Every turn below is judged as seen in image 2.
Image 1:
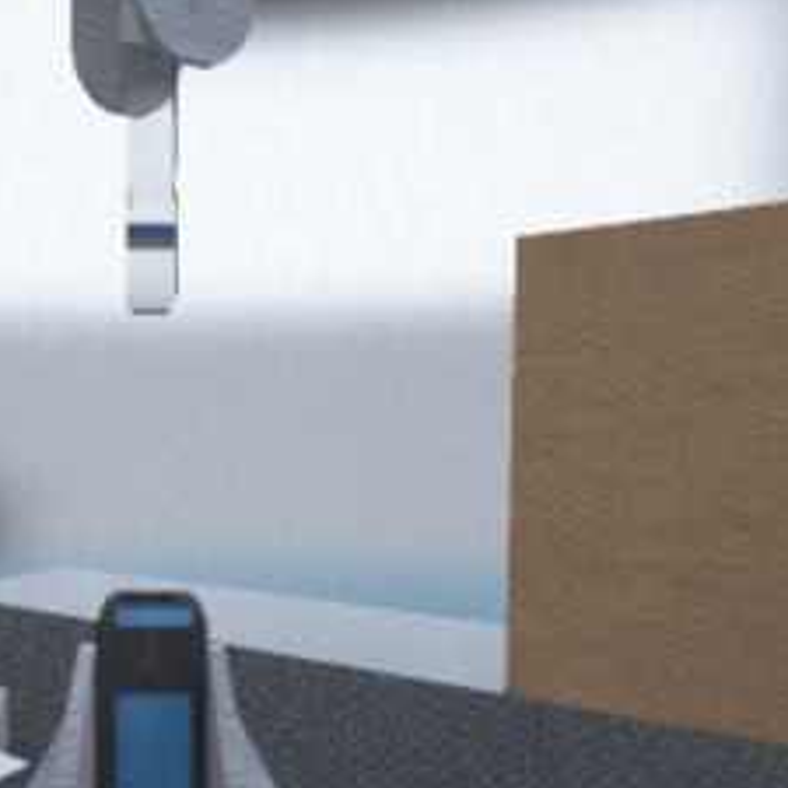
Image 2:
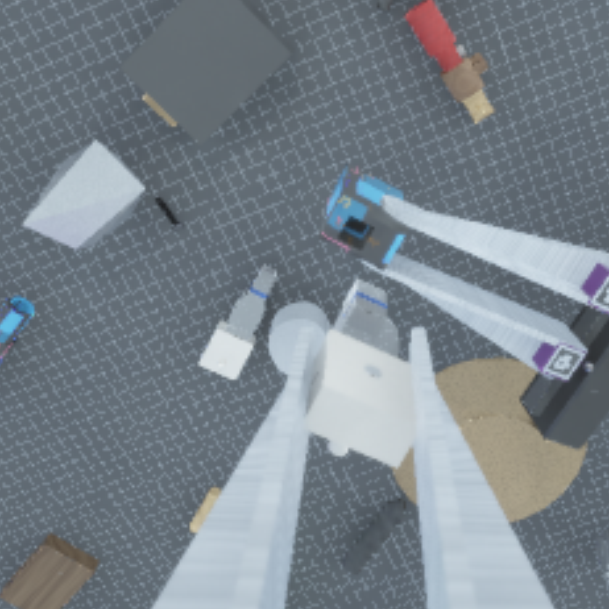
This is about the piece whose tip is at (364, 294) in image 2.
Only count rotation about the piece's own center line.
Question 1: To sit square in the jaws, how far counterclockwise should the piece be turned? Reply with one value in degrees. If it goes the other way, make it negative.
+25
